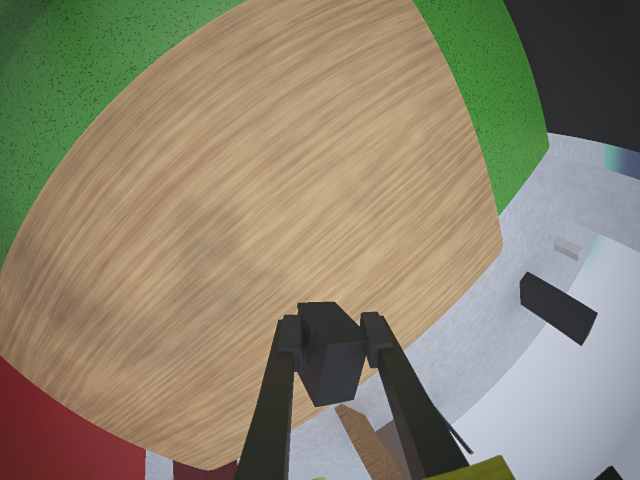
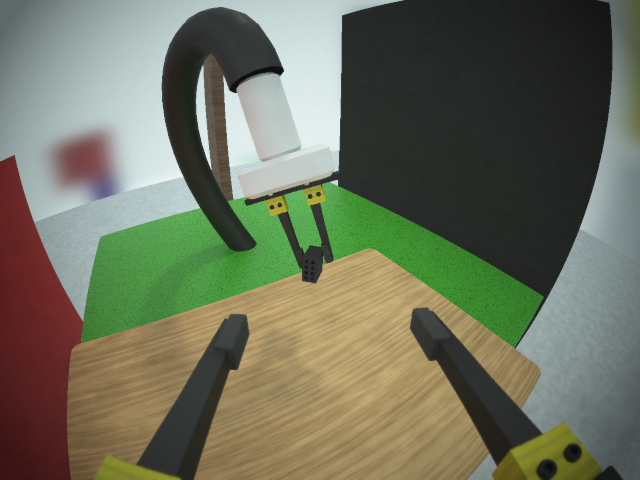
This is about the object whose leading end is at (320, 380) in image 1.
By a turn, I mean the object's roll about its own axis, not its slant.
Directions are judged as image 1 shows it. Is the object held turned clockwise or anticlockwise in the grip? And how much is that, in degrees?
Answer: 19° anticlockwise

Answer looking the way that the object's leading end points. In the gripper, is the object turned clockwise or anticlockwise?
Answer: anticlockwise

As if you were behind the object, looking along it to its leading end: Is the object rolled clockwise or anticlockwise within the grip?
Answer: anticlockwise
